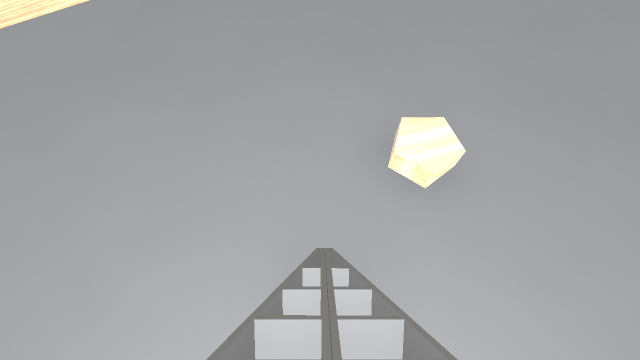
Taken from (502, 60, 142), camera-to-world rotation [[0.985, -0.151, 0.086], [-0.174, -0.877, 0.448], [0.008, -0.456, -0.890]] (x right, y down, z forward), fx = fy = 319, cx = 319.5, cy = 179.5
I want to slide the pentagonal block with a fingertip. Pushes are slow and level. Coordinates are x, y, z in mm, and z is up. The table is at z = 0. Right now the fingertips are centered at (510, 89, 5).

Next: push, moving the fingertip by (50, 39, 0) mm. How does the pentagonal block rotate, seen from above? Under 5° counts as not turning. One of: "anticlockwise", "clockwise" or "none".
none
